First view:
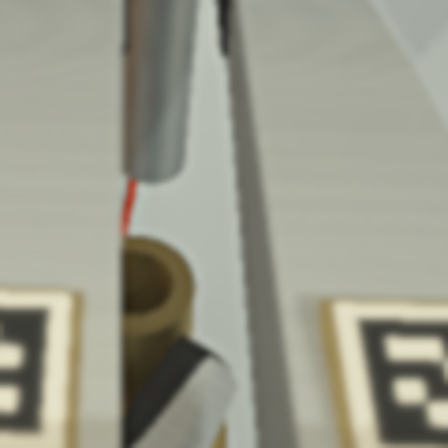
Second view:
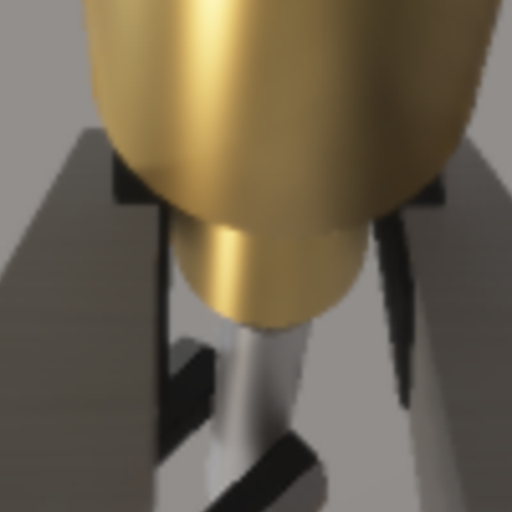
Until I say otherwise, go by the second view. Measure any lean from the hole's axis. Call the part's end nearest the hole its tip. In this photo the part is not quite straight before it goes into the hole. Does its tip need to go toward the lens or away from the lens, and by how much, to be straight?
Away from the lens, 2°
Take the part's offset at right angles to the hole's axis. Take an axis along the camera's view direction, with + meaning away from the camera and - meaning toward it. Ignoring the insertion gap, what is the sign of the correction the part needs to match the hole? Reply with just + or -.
-
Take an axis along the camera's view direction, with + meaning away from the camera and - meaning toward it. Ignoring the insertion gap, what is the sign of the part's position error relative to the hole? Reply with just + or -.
+
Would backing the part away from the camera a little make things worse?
Yes
